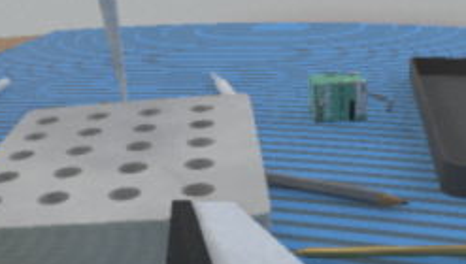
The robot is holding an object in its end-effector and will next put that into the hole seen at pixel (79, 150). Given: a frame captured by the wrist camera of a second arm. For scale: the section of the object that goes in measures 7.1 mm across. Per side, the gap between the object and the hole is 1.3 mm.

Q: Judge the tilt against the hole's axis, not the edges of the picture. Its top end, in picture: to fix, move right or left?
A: right
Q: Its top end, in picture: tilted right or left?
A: left
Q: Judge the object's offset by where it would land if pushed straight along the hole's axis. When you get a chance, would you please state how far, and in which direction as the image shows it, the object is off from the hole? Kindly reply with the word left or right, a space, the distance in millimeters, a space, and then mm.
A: right 18.2 mm
